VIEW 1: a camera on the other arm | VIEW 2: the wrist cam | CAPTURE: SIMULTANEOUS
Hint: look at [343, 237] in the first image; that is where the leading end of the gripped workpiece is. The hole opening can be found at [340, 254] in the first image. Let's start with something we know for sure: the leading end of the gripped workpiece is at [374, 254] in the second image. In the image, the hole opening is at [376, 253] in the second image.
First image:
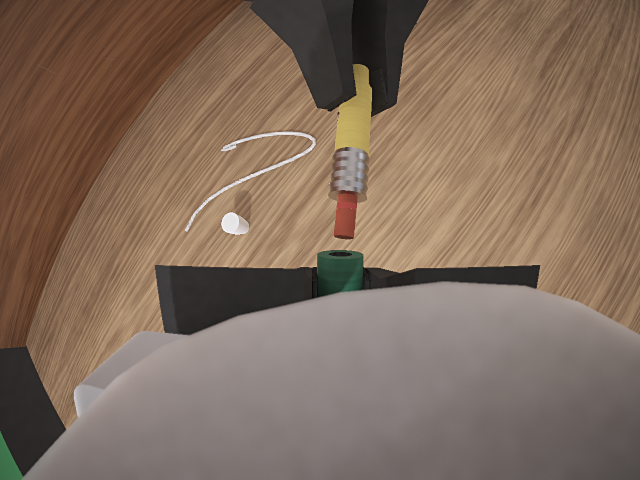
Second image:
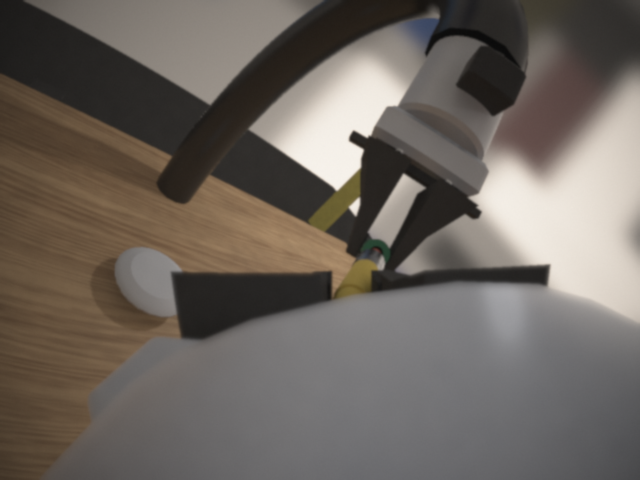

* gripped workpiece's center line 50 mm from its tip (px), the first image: [355, 111]
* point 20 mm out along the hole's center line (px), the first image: [341, 194]
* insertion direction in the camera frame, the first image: [-0.01, 0.99, 0.15]
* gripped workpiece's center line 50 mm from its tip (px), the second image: [356, 289]
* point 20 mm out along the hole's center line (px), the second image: [381, 254]
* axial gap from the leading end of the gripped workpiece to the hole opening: 5.5 mm
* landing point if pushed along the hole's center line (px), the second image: [373, 254]
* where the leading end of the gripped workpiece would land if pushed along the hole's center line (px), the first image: [343, 253]
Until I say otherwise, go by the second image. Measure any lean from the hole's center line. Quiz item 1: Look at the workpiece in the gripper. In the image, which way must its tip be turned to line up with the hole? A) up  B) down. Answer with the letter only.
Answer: B
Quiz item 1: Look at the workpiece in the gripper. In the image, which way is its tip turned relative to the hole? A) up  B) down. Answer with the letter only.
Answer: A
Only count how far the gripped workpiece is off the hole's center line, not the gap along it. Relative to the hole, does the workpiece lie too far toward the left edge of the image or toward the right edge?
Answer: It lies too far toward the left edge.
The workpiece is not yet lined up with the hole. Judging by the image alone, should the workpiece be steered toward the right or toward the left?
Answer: Toward the right
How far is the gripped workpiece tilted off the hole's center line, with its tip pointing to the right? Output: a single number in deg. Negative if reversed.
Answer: 14.8
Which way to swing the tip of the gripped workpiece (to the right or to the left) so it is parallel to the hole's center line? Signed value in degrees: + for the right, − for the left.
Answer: -14.8
